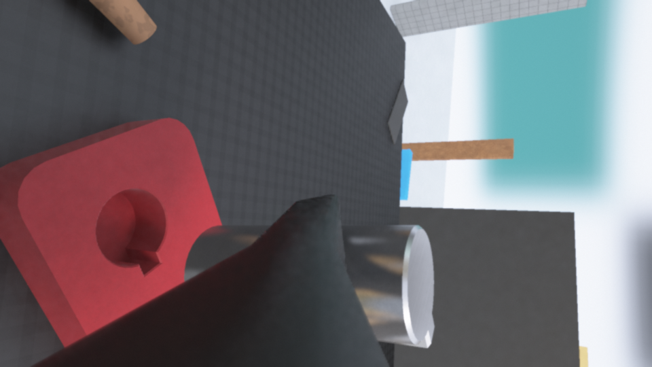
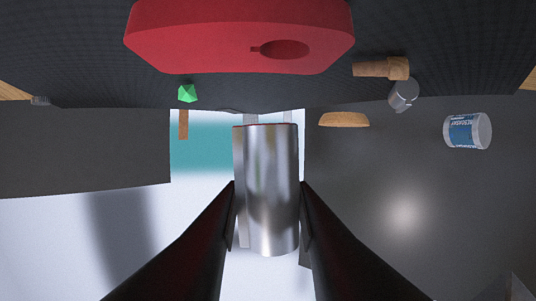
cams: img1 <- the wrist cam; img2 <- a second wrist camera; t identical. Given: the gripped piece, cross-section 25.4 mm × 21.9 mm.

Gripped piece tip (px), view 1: [216, 269]
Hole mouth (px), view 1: [135, 227]
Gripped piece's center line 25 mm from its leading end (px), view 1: [303, 275]
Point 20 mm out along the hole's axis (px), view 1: [184, 231]
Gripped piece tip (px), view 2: [269, 124]
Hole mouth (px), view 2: [284, 51]
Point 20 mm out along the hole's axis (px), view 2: [284, 94]
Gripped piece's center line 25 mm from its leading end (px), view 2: [272, 187]
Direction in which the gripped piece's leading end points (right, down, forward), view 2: [-0.04, -1.00, -0.08]
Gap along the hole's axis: 33.4 mm
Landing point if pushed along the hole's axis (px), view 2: [270, 45]
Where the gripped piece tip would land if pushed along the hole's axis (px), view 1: [128, 257]

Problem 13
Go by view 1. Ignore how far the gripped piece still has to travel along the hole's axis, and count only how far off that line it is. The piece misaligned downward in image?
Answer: Yes

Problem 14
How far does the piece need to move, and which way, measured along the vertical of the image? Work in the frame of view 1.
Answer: 8.7 mm toward the top

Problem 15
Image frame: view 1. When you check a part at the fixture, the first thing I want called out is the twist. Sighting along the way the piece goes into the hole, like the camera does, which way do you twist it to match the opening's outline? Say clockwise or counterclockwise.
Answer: clockwise

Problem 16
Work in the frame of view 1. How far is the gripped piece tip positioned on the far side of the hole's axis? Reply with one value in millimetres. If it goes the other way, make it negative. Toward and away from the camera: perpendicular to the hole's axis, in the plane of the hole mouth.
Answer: -0.2

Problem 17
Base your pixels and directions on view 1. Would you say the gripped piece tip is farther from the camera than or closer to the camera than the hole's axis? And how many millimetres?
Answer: 0.2 mm closer

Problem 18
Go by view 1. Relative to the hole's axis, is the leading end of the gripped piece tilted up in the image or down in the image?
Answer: Down

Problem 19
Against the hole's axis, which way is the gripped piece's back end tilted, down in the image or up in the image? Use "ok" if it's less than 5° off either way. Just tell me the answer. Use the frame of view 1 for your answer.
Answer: ok
